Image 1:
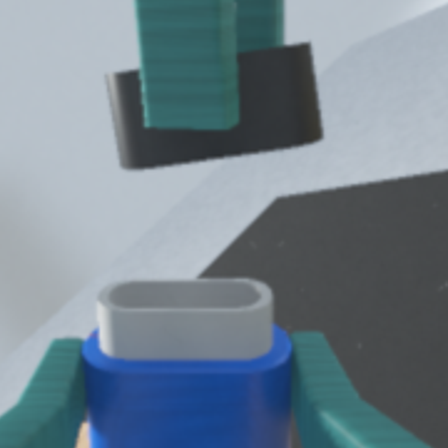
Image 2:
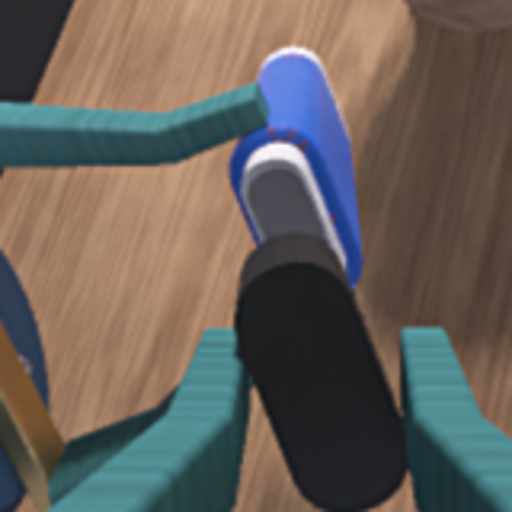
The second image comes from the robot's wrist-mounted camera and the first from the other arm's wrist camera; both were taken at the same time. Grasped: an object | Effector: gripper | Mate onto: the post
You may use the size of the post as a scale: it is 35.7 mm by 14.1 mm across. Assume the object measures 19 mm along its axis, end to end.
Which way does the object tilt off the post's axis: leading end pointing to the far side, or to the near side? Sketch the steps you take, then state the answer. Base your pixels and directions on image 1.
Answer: If it were straight, the object would be seen about 76° from end-on
It's seen about 82° from end-on
Its rear end leans 82 - 76 = 6° to the far side, so its leading end points to the near side
Answer: near side
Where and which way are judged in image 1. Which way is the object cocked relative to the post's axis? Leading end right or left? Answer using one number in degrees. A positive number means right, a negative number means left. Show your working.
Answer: Leading end at [221, 152]
10 mm back along its center line: [213, 102]
If it were straight, that would be at [219, 102]
The difference has a component of 6.2 px left
At about 5.11 px/mm, that's 6.2 / 5.11 = 1.2 mm
Its rear end leans asin(1.2 / 10) = 7° that way, so its leading end points right
Answer: +7
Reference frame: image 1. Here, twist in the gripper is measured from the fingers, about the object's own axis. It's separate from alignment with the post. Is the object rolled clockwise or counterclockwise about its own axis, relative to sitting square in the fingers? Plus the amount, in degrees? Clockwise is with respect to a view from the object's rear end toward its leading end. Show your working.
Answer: Across its leading end, its midline runs from [121, 166] to [323, 137]
Square in the fingers, that would run from [132, 160] to [322, 142]
So it's rolled about 20° counterclockwise
Answer: counterclockwise, 20°
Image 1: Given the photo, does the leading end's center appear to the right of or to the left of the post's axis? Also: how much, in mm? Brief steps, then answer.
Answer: Leading end at [221, 152], post at [184, 294]
Gap along the axis ≈ 29.4 mm
Pushed straight on, it lands at [224, 289]
Its miss has a component of 40.3 px right
Scale that way ≈ 4.85 px/mm
Offset = 40.3 / 4.85 = 8.3 mm
Answer: right, 8.3 mm
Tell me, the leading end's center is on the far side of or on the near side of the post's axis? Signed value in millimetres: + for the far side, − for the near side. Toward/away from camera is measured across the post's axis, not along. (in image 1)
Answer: +1.7
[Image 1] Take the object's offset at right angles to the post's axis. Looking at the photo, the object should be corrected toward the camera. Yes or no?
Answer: Yes
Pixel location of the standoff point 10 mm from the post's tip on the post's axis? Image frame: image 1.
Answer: [182, 248]
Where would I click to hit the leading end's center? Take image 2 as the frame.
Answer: [316, 342]
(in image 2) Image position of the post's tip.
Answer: [294, 237]
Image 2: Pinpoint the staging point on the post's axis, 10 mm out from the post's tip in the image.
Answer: [292, 258]
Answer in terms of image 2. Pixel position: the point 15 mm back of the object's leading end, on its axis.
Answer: [320, 378]
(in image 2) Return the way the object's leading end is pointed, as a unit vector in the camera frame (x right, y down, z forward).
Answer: [-0.01, -0.01, 1.00]
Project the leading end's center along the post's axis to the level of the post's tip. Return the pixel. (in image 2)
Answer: [317, 269]
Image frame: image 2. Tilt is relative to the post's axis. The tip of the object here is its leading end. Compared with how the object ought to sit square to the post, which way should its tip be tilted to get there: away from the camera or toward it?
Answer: Toward it
